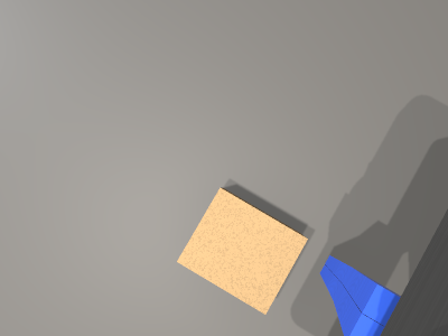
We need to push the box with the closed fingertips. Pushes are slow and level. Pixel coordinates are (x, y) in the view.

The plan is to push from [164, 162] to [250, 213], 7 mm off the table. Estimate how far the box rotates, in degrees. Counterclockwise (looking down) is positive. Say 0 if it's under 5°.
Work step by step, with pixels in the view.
In the view, it goes mostly right.
The center of mass is at [242, 246].
The push's line passes above the center of mass.
Pushing right, above the center of mass, turns it clockwise.
Answer: -26
